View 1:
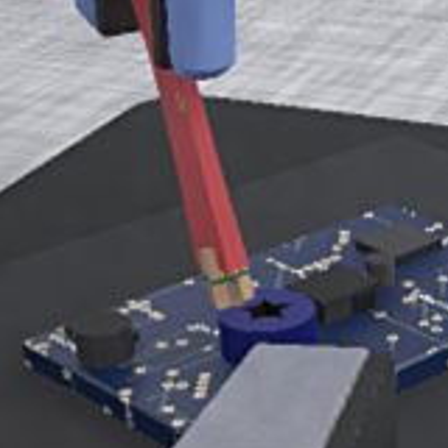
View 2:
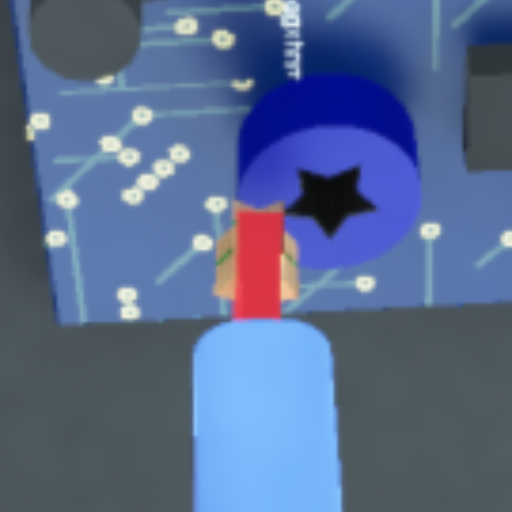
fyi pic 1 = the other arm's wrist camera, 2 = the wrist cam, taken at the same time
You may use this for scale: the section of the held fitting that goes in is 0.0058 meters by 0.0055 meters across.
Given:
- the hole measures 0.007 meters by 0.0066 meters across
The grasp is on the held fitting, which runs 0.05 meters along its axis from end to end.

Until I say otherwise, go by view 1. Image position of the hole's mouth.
(265,309)

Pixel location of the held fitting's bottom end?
(232,302)

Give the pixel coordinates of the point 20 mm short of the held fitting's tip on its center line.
(195,157)

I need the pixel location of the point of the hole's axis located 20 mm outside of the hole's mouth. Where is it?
(254,173)

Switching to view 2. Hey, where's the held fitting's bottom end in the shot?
(257,229)

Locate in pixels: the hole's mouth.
(329,199)

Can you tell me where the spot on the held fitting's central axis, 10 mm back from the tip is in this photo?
(257,298)

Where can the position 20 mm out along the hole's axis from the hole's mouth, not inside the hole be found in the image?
(343,394)

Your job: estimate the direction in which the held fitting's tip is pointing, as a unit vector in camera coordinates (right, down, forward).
[0.04, -0.59, 0.81]

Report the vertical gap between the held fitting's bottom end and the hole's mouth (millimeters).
3.0 mm

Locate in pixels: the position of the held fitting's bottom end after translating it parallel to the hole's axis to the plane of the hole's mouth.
(256,203)

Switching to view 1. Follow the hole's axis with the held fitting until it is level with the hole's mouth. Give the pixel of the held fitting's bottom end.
(234,321)

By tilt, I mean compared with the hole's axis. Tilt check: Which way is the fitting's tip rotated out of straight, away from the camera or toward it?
The tip is rotated 10° toward the camera.

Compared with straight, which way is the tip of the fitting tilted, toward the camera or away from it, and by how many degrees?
Toward the camera, 10°

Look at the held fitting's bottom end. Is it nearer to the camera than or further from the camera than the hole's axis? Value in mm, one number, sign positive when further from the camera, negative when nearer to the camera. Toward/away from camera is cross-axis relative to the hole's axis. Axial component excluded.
-3.1

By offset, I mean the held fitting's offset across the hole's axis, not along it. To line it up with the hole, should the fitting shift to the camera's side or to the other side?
the other side

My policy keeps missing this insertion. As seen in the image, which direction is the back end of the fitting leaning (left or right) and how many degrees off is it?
Left, 8 degrees
